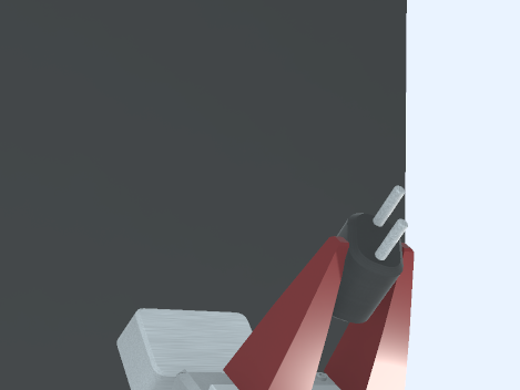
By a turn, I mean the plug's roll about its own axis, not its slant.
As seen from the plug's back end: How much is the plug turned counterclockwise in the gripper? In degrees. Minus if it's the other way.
23
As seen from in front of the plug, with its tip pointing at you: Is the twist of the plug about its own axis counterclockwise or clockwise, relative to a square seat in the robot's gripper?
Clockwise
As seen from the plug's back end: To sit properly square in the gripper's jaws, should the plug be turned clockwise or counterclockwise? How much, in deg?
Clockwise, 23°
